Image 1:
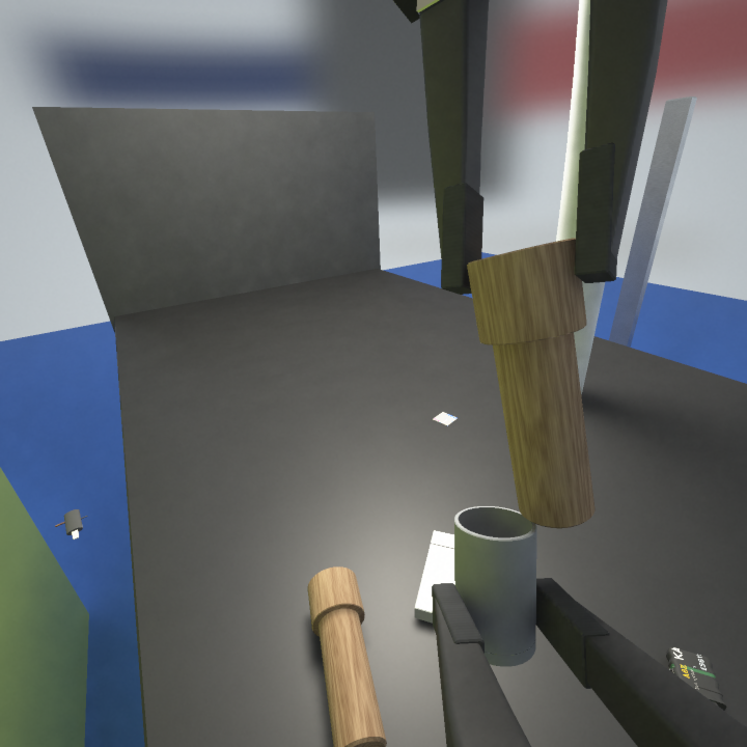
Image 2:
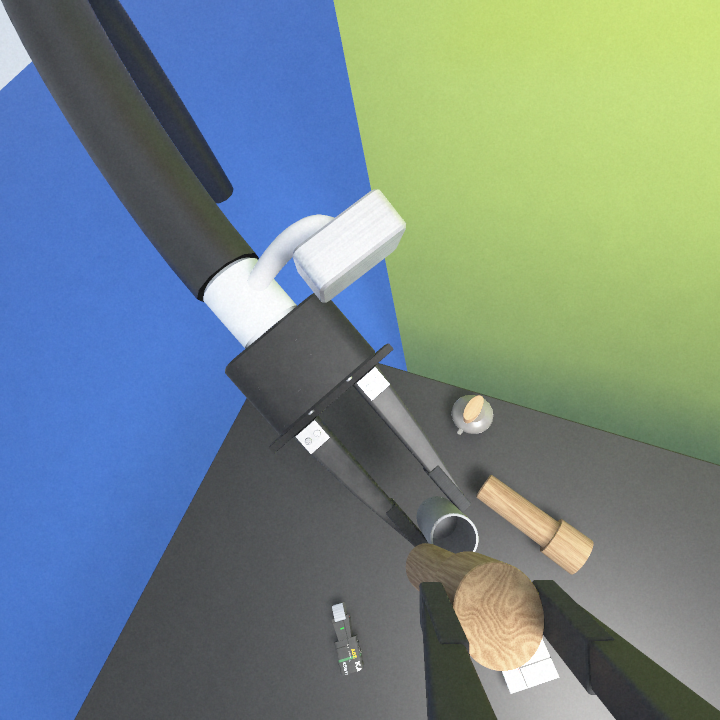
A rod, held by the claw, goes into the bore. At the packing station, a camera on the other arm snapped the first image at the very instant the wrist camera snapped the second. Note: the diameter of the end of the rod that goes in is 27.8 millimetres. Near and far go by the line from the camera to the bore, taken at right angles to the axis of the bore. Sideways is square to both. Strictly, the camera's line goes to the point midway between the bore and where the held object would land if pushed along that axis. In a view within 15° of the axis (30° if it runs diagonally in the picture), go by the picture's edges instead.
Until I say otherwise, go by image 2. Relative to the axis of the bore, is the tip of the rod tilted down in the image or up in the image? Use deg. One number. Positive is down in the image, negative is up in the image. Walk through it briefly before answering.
Tip at [426, 567]
50 mm back along its center line: [453, 584]
If it were straight, that would be at [447, 608]
The difference has a component of 22.2 px up in the image
At about 2.1 px/mm, that's 22.2 / 2.1 = 10.6 mm
Its back end leans asin(10.6 / 50) = 12° that way, so its tip points down in the image
Answer: 12
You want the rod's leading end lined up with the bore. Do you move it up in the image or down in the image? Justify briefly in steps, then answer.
Tip at [426, 567], bore at [454, 538]
Gap along the axis ≈ 4.0 mm
Pushed straight in, it lands at [425, 564]
Its miss has a component of 25.5 px down in the image
Scale that way ≈ 1.63 px/mm
Offset = 25.5 / 1.63 = 15.6 mm
Answer: Up
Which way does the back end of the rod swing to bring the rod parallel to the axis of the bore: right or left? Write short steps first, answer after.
Tip at [426, 567]
50 mm back along its center line: [453, 584]
If it were straight, that would be at [447, 608]
The difference has a component of 7.5 px right
At about 1.96 px/mm, that's 7.5 / 1.96 = 3.8 mm
Its back end leans asin(3.8 / 50) = 4° that way, so its tip points left
Answer: Left
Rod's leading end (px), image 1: [555, 509]
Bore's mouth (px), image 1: [494, 521]
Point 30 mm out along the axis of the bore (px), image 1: [494, 447]
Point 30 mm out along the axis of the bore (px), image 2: [469, 556]
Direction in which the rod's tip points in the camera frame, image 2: [-0.11, 0.32, 0.94]
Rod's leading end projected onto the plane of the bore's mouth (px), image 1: [555, 519]
